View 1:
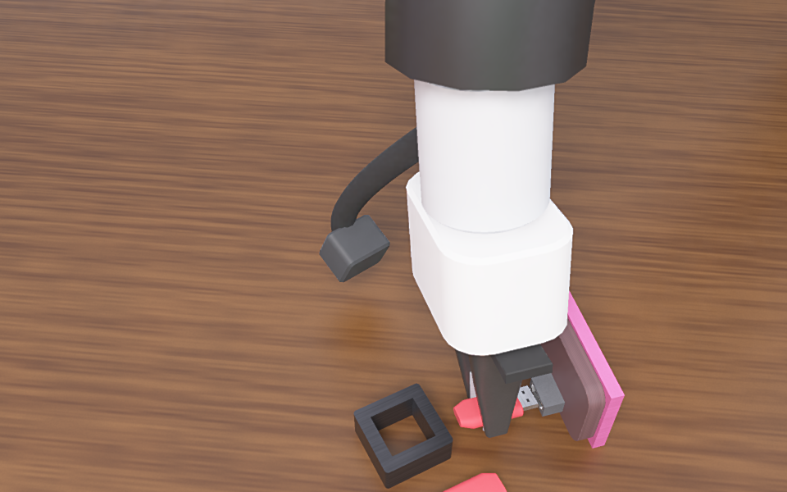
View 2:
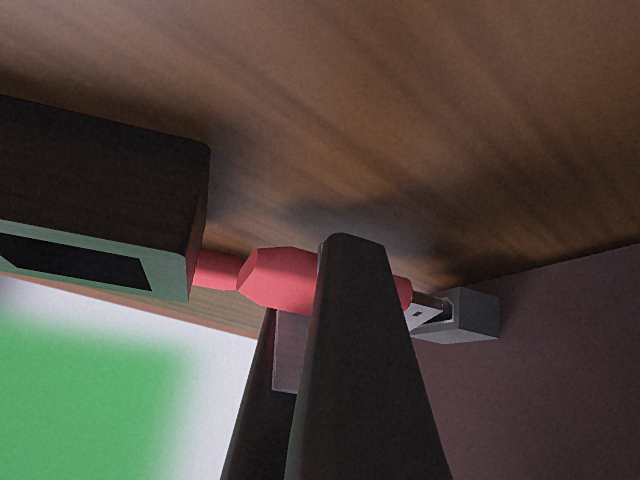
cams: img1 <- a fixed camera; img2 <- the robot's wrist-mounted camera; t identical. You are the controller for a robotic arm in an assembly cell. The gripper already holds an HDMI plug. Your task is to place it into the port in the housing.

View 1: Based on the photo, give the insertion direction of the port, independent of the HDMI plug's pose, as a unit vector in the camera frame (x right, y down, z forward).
[0.96, -0.20, 0.17]
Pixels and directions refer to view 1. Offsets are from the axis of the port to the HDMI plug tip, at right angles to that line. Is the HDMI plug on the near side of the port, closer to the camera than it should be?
Yes
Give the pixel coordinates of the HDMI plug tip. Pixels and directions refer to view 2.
(423, 313)
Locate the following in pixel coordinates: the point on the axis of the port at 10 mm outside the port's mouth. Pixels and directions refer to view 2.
(395, 303)
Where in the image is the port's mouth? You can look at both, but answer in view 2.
(431, 312)
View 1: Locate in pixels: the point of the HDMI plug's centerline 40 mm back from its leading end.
(461, 415)
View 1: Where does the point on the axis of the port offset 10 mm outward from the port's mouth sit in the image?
(519, 401)
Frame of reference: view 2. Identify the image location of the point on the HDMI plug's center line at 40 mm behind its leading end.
(258, 272)
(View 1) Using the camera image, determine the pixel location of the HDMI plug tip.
(533, 397)
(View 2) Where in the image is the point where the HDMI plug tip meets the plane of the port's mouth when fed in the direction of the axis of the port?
(431, 315)
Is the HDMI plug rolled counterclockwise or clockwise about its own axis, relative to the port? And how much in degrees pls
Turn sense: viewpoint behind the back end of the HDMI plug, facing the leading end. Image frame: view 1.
Counterclockwise, 15 degrees
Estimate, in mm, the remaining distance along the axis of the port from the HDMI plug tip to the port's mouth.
2.2 mm
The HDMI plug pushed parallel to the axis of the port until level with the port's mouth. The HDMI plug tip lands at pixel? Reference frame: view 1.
(536, 396)
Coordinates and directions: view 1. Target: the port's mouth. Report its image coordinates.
(536, 397)
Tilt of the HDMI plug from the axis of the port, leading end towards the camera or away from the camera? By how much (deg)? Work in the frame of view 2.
0 degrees
